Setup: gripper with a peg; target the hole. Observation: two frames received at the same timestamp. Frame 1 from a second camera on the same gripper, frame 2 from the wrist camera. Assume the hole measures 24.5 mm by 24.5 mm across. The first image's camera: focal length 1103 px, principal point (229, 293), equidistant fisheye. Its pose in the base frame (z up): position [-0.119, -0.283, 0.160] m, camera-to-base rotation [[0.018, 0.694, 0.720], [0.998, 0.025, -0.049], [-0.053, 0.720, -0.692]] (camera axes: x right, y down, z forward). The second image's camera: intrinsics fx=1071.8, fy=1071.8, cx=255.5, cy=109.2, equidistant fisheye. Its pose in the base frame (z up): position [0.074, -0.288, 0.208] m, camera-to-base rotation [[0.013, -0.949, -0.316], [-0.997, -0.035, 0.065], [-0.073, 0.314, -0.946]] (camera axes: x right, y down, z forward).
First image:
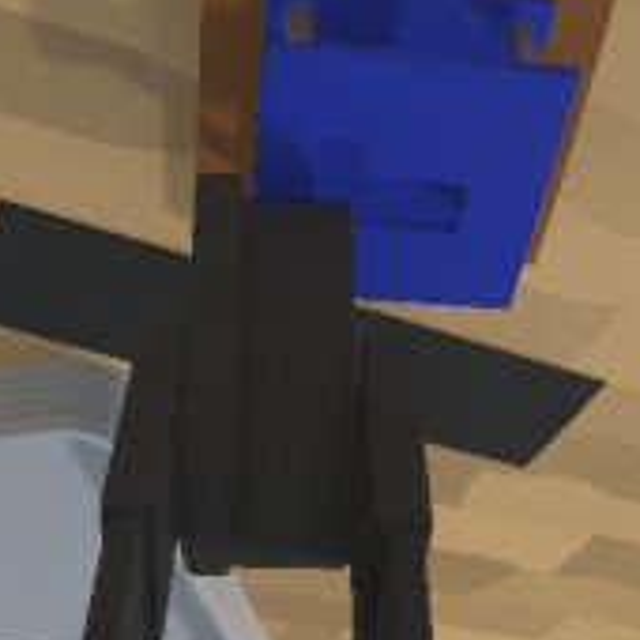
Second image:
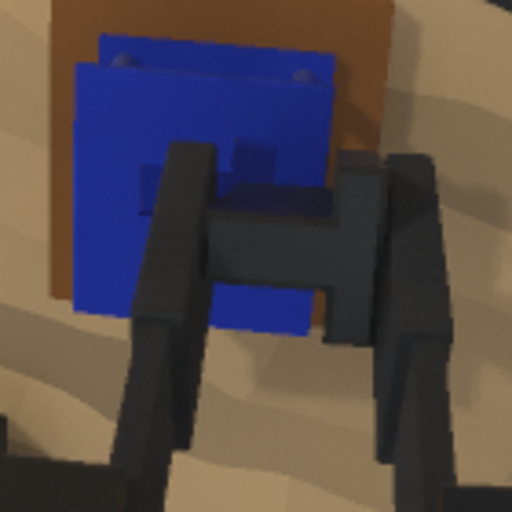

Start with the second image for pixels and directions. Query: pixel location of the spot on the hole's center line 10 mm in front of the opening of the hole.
(199, 218)
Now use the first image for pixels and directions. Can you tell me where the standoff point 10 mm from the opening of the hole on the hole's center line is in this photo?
(391, 247)
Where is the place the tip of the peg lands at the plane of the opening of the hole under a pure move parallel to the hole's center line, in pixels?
(274, 197)
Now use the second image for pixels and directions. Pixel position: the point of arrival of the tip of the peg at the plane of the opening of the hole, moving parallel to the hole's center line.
(305, 204)
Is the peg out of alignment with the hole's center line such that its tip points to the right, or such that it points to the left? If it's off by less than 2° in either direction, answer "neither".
Right
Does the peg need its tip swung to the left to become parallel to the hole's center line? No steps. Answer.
Yes
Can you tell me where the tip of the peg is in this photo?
(305, 212)
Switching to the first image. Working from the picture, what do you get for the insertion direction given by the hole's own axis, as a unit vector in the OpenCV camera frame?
[0.05, -0.72, 0.69]
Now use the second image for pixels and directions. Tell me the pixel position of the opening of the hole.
(206, 196)
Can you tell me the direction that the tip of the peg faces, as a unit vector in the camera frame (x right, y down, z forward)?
[0.08, 0.00, 1.00]
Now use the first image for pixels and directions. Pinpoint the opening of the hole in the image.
(388, 204)
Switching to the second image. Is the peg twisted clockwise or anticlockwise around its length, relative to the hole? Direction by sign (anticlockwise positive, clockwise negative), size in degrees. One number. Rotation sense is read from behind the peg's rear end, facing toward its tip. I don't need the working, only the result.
2
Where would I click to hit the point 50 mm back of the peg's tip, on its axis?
(293, 248)
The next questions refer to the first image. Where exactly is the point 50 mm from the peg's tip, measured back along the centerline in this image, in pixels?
(267, 525)
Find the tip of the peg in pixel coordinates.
(273, 211)
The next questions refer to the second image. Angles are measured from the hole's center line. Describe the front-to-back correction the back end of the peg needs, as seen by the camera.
Leaning away from the camera
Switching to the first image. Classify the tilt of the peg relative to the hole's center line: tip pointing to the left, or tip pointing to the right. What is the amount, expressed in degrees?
0°
